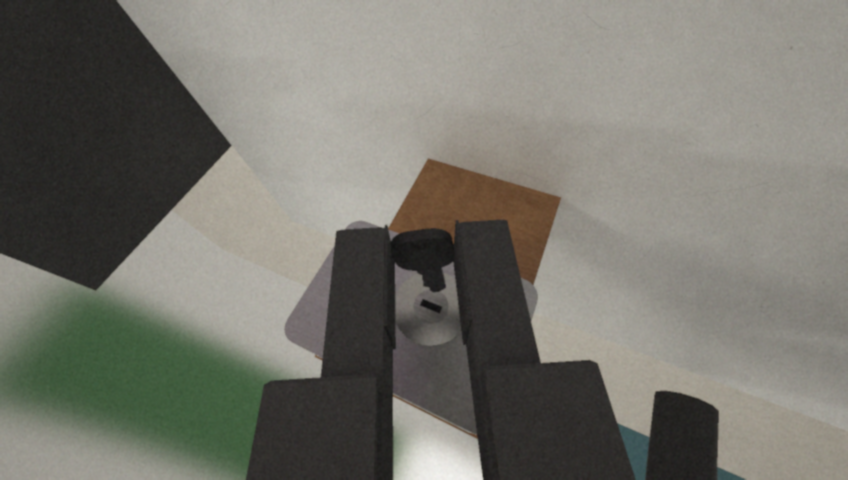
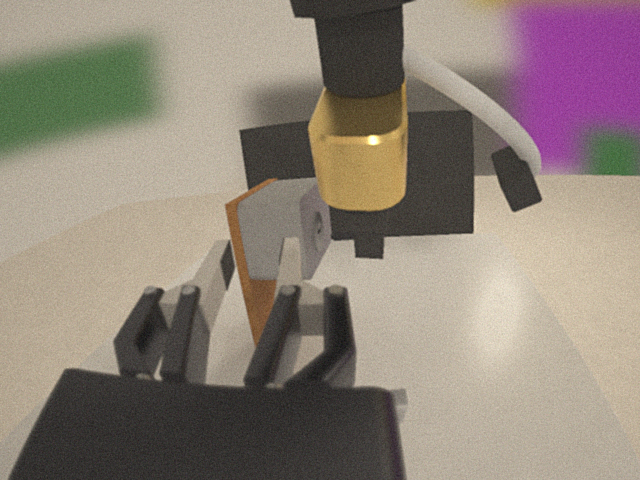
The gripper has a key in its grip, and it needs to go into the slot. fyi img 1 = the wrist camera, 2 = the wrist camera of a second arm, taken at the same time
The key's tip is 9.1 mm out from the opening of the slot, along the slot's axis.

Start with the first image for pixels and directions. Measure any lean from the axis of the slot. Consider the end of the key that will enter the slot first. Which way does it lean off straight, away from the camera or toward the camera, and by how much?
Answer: Toward the camera, 3°
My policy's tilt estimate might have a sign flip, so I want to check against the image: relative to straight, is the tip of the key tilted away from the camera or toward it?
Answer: The tip is tilted toward the camera.
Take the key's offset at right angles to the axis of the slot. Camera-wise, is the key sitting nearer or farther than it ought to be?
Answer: farther
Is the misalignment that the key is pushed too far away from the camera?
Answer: Yes
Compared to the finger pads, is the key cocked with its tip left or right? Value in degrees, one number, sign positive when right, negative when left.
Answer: 7
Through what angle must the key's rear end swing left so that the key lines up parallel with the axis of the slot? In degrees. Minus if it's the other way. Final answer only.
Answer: -5
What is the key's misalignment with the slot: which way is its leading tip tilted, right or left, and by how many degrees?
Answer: Right, 5 degrees
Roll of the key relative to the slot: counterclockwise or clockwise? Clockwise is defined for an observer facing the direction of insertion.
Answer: Counterclockwise
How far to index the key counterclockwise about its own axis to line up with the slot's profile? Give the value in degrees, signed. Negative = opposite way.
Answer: -28
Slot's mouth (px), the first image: x=431, y=306
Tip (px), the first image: x=435, y=289
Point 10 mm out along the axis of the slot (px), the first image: x=429, y=297
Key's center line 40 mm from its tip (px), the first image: x=418, y=235
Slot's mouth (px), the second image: x=319, y=231
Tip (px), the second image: x=330, y=236
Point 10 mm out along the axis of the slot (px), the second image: x=331, y=230
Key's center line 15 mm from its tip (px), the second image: x=349, y=235
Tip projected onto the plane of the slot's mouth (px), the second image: x=319, y=236
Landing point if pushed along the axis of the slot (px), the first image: x=436, y=296
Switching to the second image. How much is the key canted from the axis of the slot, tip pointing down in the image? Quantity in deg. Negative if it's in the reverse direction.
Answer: 2
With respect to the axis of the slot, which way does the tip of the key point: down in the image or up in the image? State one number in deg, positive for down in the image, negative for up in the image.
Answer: 2
